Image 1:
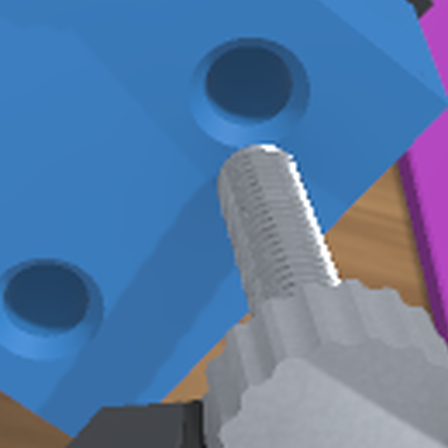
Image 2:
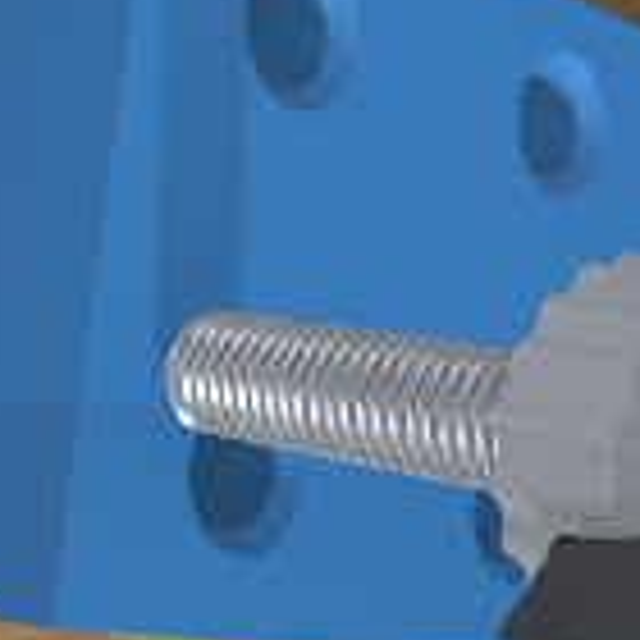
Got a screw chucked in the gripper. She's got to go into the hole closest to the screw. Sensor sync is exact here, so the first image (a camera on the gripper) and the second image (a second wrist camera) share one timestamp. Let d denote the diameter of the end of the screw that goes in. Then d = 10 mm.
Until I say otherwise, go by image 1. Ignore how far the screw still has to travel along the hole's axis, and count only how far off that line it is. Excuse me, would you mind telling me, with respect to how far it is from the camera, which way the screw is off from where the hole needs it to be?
Too far from the camera
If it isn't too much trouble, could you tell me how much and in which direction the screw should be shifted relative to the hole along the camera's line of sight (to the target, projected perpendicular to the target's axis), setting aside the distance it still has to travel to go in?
10.6 mm toward the camera
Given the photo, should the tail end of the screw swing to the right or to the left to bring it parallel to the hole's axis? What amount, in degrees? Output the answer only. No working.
Left, 6 deg
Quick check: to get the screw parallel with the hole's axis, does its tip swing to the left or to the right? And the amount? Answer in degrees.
Right, 6 deg
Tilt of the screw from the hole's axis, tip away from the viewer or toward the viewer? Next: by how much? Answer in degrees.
0 deg
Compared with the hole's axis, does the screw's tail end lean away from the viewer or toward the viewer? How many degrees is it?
0 deg
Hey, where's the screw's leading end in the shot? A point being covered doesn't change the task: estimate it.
[257, 180]
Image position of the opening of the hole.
[249, 93]
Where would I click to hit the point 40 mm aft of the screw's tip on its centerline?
[325, 387]
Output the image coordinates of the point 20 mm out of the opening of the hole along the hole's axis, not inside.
[258, 179]
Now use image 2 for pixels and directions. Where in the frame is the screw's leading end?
[210, 371]
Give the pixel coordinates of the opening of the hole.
[249, 471]
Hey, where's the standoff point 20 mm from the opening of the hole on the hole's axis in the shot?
[441, 491]
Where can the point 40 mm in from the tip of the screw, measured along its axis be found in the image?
[609, 438]
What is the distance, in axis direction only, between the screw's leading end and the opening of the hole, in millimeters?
1.6 mm
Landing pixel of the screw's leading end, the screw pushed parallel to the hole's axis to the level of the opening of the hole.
[196, 370]
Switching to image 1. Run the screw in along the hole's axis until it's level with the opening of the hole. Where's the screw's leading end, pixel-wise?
[256, 173]
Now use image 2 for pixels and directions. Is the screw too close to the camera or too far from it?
Too close
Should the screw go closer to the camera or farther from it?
Farther
